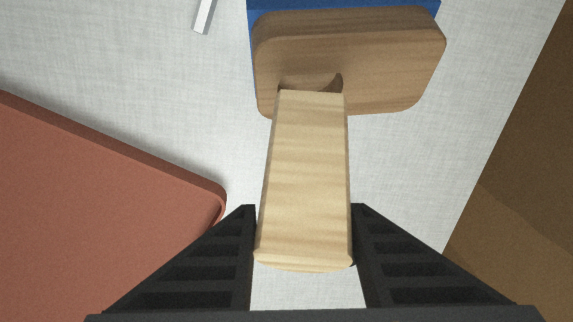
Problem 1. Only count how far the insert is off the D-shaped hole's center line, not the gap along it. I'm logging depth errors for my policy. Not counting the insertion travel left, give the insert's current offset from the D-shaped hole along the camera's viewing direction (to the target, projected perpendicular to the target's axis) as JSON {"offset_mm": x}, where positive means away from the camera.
{"offset_mm": -5.4}

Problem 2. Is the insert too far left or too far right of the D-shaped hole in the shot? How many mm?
Left, 1.6 mm

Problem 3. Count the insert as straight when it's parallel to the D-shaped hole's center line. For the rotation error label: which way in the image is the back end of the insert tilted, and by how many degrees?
Left, 10°

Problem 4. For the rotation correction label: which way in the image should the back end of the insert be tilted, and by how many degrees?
Right, 10°

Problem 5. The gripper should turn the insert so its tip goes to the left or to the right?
So the tip goes to the left.
